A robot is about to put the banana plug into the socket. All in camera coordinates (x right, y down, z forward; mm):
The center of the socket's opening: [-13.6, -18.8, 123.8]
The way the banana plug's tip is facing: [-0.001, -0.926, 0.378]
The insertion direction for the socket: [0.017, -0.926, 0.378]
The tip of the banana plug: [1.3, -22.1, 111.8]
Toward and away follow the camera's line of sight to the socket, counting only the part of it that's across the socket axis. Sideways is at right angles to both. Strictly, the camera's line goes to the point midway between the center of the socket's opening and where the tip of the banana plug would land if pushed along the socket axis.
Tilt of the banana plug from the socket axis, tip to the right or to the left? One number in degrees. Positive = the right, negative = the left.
-1
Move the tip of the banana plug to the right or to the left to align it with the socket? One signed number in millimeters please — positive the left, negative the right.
14.0
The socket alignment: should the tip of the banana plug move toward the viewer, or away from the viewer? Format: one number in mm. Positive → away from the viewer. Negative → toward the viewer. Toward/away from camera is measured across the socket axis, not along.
13.4
